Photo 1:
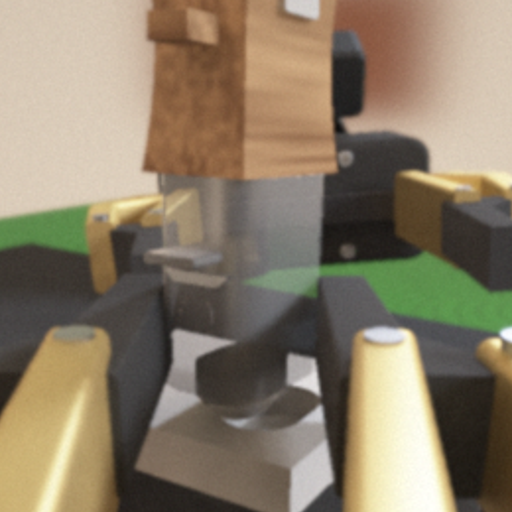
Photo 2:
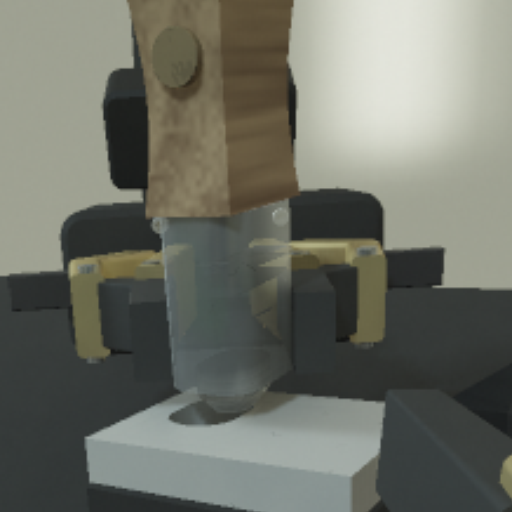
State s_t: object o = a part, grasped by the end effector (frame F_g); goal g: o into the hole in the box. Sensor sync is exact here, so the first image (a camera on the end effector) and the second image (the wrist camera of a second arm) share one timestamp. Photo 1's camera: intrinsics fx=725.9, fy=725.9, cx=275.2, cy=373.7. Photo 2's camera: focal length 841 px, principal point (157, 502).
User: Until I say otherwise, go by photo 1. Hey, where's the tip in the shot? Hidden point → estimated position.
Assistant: (241, 408)

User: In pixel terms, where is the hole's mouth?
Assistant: (271, 405)

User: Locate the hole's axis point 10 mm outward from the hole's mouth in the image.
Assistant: (272, 350)

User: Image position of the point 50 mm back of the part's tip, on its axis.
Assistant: (247, 84)

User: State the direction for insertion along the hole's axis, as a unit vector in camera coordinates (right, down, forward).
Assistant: [-0.01, 0.93, 0.37]

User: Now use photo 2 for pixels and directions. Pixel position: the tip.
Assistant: (236, 404)

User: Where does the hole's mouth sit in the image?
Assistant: (211, 411)

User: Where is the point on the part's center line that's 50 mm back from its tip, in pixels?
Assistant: (221, 133)

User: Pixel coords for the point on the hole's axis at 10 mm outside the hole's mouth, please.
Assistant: (209, 361)

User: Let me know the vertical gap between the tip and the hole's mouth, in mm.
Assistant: 0.4 mm

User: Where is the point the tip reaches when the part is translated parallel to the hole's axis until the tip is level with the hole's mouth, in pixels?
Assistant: (236, 406)

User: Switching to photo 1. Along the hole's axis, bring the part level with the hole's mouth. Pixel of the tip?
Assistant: (241, 411)

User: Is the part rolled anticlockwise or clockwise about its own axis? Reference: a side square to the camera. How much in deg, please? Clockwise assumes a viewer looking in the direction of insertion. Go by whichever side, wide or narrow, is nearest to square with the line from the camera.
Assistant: clockwise, 33 degrees

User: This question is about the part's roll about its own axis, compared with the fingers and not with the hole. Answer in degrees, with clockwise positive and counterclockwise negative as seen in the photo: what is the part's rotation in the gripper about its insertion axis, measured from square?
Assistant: +31°

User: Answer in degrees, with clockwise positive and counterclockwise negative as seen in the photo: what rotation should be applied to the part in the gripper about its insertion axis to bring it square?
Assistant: -31°

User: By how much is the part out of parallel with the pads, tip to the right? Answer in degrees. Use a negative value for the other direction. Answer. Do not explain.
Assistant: -1

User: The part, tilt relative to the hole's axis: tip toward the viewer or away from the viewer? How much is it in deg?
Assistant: toward, 3 degrees

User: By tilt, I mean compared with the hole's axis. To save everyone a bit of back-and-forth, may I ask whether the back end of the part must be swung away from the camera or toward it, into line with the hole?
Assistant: Toward

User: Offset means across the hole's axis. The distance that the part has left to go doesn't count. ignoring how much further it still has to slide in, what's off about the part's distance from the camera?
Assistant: it's too close

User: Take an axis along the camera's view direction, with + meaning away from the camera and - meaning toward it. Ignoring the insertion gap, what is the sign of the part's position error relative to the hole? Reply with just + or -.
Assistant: -

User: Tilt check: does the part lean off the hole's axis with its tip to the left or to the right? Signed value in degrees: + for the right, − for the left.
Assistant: -1

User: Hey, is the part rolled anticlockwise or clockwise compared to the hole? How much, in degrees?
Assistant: 0 degrees

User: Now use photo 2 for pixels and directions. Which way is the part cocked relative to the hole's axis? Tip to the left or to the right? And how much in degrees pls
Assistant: right, 1 degree
